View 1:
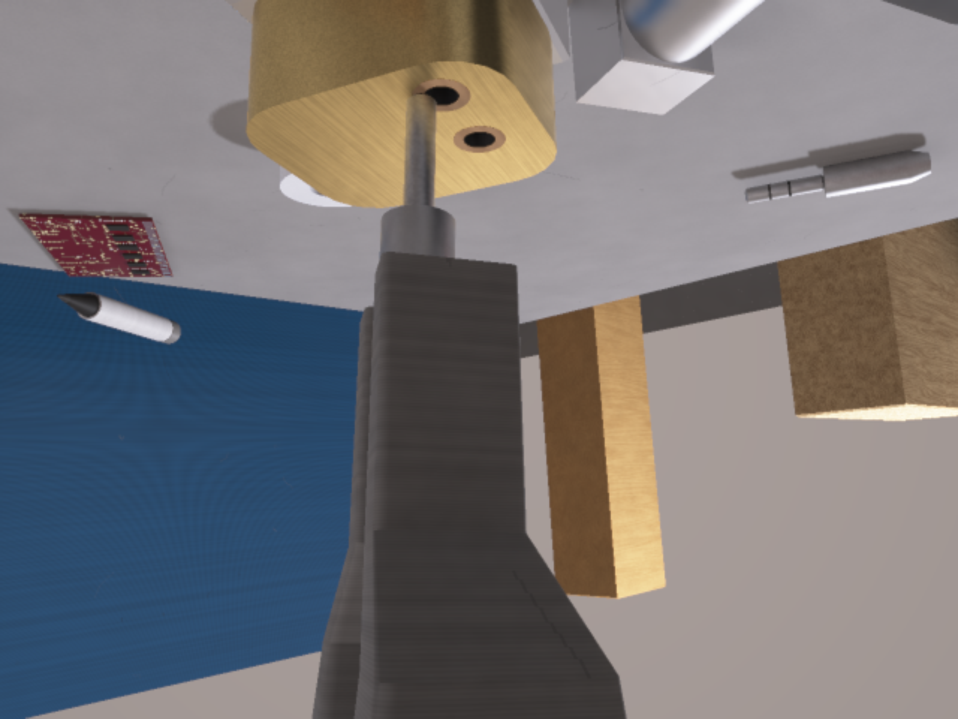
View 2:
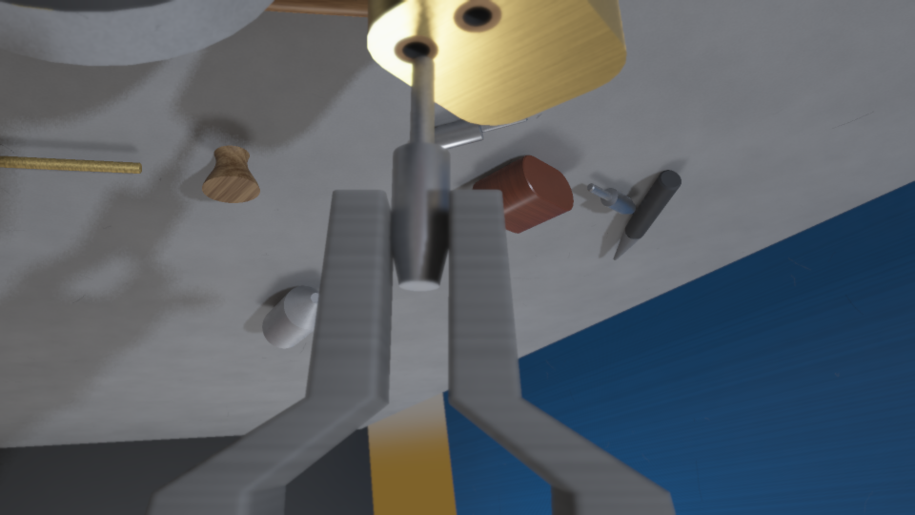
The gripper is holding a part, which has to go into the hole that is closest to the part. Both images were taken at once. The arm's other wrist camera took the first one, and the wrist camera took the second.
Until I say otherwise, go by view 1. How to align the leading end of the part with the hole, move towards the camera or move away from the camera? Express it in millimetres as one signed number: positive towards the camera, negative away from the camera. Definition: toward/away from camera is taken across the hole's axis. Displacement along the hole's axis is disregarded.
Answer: 1
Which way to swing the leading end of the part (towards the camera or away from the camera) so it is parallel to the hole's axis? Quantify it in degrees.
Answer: 3.1 degrees towards
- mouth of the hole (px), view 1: x=441, y=95
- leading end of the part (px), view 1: x=421, y=99
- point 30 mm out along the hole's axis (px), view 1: x=443, y=312
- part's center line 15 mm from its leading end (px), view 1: x=419, y=201
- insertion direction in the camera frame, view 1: [-0.02, -0.97, 0.24]
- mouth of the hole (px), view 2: x=416, y=50
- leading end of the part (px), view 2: x=423, y=60
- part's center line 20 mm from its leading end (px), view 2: x=421, y=166
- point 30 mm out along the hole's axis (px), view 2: x=421, y=215
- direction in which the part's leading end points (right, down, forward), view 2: [0.00, -0.96, 0.29]
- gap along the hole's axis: 0 mm
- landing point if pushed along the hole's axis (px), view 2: x=423, y=59
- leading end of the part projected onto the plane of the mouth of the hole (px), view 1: x=421, y=98
